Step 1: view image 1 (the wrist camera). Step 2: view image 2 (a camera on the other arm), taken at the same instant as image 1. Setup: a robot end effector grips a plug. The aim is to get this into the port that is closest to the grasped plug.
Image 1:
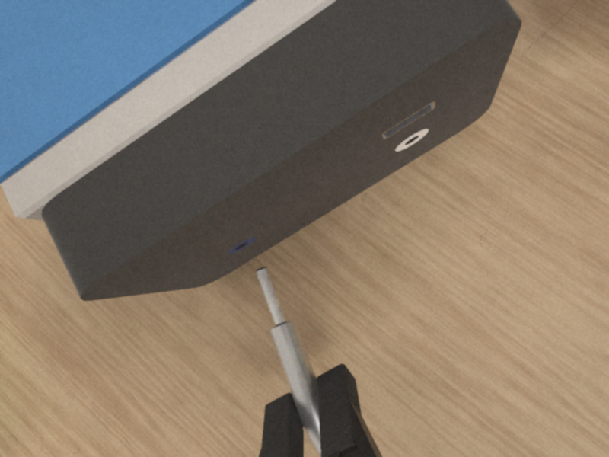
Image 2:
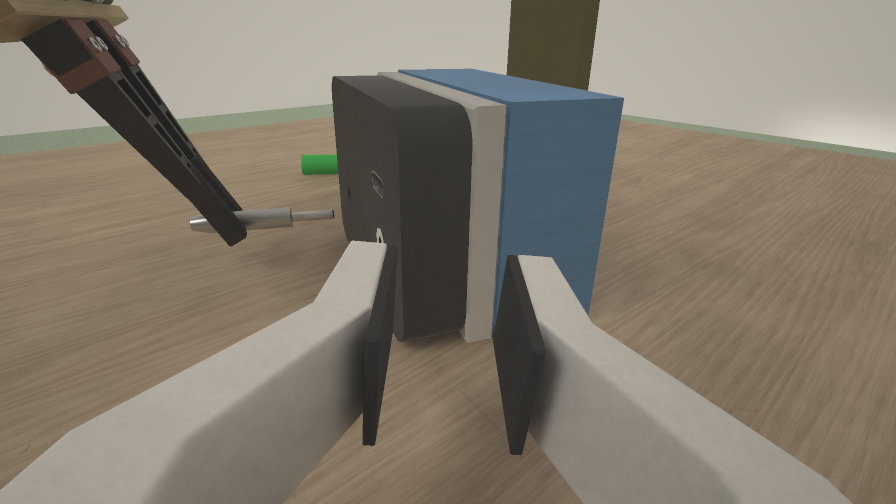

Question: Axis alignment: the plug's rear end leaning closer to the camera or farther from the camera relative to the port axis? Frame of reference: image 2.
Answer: Farther
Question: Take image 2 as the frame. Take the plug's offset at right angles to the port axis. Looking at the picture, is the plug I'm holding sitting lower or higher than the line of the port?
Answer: lower
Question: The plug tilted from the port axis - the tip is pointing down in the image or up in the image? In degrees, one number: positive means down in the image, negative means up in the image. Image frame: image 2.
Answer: 2
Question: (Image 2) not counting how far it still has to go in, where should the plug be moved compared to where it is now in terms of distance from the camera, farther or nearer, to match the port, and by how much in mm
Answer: nearer, 4 mm
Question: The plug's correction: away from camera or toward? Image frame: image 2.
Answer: Toward the camera.
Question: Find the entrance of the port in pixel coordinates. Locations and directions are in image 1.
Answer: (242, 245)
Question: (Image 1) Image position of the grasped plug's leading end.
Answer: (261, 268)
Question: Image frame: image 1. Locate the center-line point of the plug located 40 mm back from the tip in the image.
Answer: (307, 395)
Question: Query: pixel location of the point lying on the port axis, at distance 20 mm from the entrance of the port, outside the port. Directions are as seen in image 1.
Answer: (275, 306)
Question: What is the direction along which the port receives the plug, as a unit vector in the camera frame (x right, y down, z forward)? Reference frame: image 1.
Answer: [-0.49, -0.86, 0.17]
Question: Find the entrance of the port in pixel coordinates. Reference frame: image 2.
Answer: (349, 193)
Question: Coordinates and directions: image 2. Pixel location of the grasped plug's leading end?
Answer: (334, 214)
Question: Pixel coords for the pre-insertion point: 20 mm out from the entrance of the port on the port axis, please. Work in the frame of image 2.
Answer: (301, 198)
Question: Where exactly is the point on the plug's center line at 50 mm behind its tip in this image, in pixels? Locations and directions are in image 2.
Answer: (211, 223)
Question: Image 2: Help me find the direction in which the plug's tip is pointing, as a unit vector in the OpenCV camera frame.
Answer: [0.98, -0.09, 0.19]
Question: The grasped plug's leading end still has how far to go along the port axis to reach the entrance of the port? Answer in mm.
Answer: 7 mm
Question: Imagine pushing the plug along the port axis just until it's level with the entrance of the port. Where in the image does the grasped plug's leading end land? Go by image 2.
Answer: (350, 212)
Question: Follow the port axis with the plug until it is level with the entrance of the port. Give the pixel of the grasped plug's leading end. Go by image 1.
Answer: (250, 247)
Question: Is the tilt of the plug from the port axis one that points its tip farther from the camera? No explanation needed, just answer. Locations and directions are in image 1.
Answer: No
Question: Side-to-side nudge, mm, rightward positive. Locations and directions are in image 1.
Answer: -2 mm
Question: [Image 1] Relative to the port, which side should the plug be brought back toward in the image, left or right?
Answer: Left
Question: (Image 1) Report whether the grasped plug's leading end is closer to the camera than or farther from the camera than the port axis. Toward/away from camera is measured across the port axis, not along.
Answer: Farther
